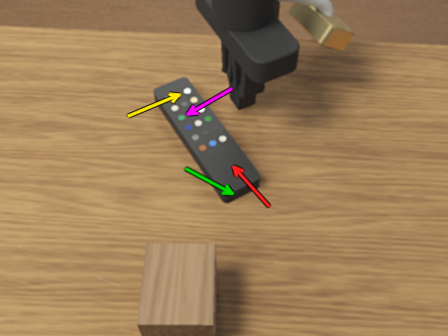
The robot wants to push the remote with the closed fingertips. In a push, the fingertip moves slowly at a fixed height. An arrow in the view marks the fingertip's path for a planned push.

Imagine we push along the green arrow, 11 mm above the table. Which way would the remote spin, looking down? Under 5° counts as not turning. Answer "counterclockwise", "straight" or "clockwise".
counterclockwise
